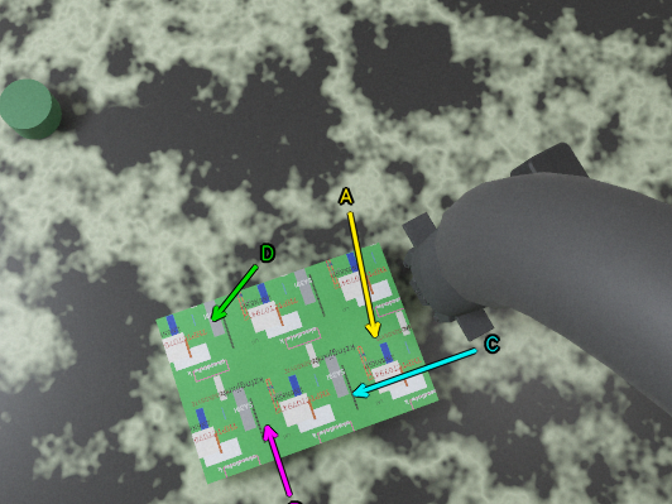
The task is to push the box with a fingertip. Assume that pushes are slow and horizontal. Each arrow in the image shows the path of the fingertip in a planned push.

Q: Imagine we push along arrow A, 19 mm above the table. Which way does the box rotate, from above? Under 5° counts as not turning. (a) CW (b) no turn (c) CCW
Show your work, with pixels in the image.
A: The push goes from (350, 213) to (374, 335).
In the image, it goes mostly down.
The center of mass is at (295, 359).
The push's line passes right of the center of mass.
Pushing down, right of the center of mass, turns it clockwise.
Answer: a
